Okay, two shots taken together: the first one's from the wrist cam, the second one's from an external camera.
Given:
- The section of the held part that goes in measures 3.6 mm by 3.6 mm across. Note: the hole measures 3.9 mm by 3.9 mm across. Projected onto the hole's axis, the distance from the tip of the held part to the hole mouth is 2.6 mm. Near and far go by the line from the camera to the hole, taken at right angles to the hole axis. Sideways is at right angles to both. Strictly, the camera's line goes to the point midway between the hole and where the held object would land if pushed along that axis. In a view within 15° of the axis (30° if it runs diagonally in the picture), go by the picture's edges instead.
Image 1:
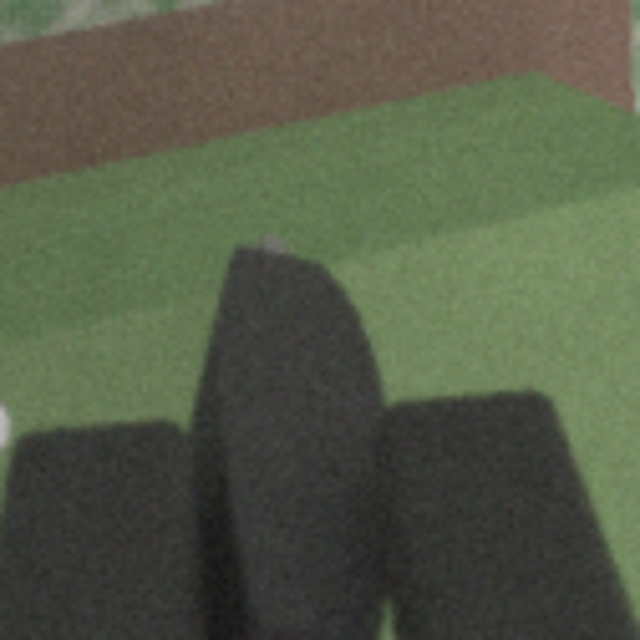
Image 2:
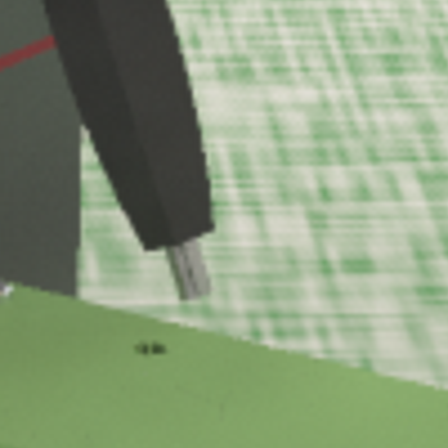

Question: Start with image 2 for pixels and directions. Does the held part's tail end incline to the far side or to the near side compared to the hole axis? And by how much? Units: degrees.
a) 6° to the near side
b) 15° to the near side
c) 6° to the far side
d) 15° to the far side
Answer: d
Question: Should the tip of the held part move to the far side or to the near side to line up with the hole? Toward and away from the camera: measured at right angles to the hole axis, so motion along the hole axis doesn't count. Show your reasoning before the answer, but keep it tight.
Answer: Image 2: leading end at [197, 296], hole at [150, 348]
Image 1: leading end at [268, 257], hole at [278, 380]
Let g be the gap along the axis, d the offset away from image 2's camera, and s the offset to the right in image 2
s ≈ 5.3 mm
In image 2 it looks 6.2 mm out along the axis: 0.93 g + 0.37 d = 6.2
In image 1 it looks -6.5 mm out along the axis: 0.56 g - 0.82 d + 0.12 s = -6.5
Solving: g = 2.5 mm, d = 10.4 mm
=> near side
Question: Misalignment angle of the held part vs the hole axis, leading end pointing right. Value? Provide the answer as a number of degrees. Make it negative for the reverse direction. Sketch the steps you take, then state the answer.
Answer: Leading end at [197, 296]
30 mm back along its center line: [121, 55]
If it were straight, that would be at [206, 52]
The difference has a component of 85.3 px left
At about 8.72 px/mm, that's 85.3 / 8.72 = 9.8 mm
Its tail end leans asin(9.8 / 30) = 19° that way, so its leading end points right
=> 19
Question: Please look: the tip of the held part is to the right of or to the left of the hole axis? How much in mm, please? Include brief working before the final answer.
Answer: Leading end at [197, 296], hole at [150, 348]
Gap along the axis ≈ 2.6 mm
Pushed straight in, it lands at [196, 316]
Its miss has a component of 45.5 px right
Scale that way ≈ 8.59 px/mm
Offset = 45.5 / 8.59 = 5.3 mm
=> 5.3 mm right
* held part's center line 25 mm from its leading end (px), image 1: [279, 390]
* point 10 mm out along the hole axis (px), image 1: [336, 427]
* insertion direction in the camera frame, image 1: [-0.41, -0.21, 0.89]
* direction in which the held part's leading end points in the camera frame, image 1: [-0.01, -0.24, 0.97]
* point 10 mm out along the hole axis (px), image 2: [152, 268]
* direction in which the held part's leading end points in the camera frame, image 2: [0.33, 0.93, 0.16]
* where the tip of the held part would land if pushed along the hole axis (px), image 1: [254, 247]
